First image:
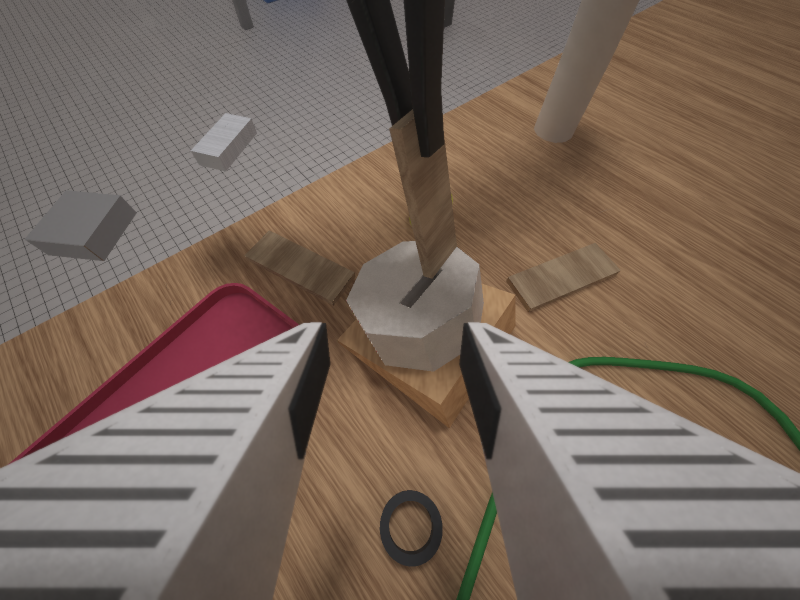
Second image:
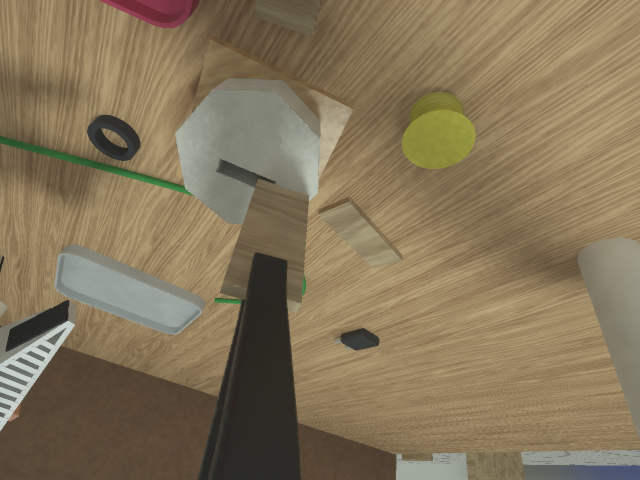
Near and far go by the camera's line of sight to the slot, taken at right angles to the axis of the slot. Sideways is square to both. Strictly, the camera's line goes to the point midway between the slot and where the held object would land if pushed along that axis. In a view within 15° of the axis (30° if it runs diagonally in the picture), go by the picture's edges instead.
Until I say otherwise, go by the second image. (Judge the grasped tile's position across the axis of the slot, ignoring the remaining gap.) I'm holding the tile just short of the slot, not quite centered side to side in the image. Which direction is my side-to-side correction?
Leftward.

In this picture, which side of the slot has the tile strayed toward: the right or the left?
It has strayed toward the right.

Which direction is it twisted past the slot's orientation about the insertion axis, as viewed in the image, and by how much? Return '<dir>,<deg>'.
counterclockwise,4

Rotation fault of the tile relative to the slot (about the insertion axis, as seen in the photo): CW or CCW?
CCW

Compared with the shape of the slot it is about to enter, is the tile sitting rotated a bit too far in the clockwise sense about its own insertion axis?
No

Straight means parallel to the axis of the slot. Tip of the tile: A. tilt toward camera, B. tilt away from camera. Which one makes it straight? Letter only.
B

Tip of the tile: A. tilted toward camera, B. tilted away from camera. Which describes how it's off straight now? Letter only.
A

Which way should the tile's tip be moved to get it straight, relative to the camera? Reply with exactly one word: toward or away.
away
